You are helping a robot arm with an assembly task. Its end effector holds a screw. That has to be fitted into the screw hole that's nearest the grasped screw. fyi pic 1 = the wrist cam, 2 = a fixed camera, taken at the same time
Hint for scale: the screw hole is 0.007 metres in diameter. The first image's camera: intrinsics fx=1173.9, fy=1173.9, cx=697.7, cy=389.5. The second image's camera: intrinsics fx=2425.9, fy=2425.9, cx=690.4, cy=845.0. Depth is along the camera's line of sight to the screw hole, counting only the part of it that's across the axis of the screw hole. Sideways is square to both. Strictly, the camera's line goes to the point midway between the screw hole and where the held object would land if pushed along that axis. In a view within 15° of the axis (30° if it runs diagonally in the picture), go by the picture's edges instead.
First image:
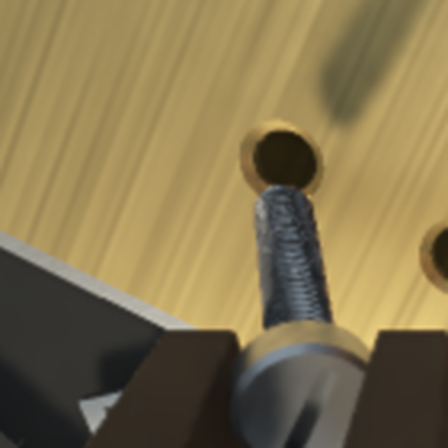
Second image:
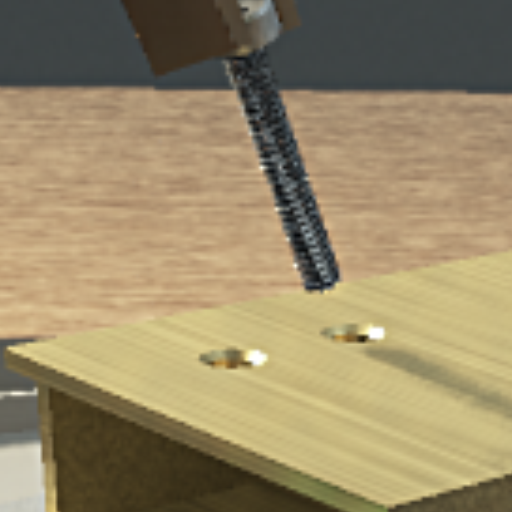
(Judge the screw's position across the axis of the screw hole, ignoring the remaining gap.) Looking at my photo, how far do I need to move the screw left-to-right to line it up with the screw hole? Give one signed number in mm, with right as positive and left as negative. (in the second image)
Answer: +4.2 mm
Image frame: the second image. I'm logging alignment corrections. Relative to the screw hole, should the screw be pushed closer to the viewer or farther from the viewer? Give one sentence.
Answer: It should be pushed farther from the viewer.
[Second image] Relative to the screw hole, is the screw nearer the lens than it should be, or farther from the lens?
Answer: Nearer
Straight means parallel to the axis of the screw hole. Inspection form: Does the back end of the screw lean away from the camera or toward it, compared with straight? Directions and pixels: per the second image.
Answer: The back end leans 15° toward the camera.
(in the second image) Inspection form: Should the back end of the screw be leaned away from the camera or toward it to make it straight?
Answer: The back end should be leaned 15° away from the camera.
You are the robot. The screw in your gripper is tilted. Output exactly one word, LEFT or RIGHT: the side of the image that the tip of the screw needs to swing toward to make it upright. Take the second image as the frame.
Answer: LEFT
